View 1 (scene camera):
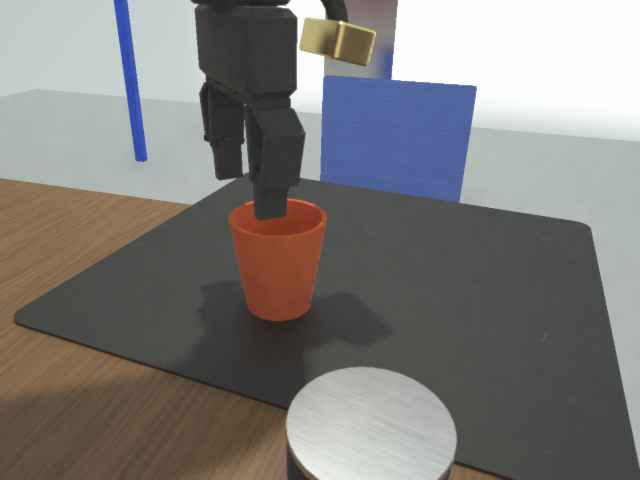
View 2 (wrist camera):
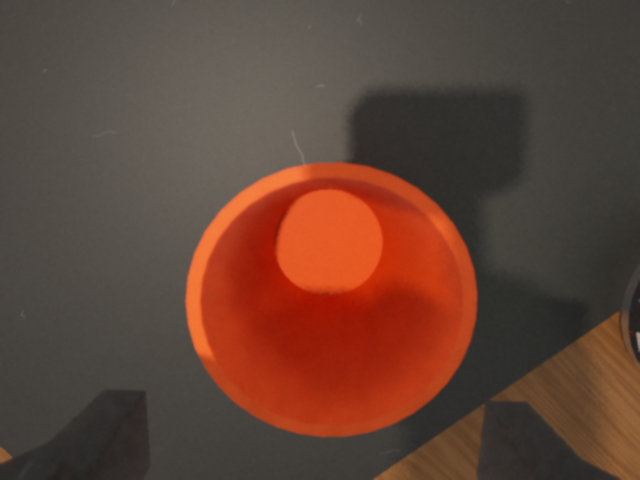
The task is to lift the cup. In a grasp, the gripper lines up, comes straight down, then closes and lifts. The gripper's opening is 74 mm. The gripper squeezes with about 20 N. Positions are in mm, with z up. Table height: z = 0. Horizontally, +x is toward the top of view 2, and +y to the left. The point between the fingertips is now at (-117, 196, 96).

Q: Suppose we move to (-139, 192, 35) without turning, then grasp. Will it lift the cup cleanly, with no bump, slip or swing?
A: No.
